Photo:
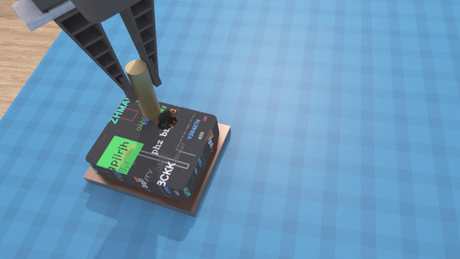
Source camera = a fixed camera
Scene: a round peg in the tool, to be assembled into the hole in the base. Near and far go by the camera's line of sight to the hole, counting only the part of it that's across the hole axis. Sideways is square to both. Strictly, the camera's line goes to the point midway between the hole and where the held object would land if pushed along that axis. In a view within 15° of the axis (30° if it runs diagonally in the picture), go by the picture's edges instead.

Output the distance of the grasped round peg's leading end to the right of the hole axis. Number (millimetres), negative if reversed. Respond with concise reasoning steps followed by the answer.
Leading end at (153, 118), hole at (166, 119)
Gap along the axis ≈ 0.3 mm
Pushed straight in, it lands at (154, 118)
Its miss has a component of 10.7 px to the left
Scale that way ≈ 1.11 px/mm
Offset = 10.7 / 1.11 = 9.6 mm
Final answer: -9.6

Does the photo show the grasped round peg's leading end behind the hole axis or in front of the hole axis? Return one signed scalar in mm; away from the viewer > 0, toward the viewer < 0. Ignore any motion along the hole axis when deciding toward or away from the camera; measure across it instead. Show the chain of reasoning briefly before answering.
Leading end at (153, 118), hole at (166, 119)
Gap along the axis ≈ 0.3 mm
Pushed straight in, it lands at (154, 118)
Its miss has a component of 5.7 px away from the viewer
Scale that way ≈ 0.85 px/mm
Offset = 5.7 / 0.85 = 6.7 mm
Final answer: 6.7

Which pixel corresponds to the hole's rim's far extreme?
(162, 111)

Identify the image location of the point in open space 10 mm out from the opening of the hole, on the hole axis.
(163, 112)

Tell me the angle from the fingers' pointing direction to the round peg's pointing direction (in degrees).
4°

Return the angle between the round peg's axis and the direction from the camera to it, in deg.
40°

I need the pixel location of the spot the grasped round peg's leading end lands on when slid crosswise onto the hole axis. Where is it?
(166, 119)

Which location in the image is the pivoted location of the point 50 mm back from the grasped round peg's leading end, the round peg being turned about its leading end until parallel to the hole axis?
(137, 80)

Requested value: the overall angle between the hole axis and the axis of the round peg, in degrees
3°
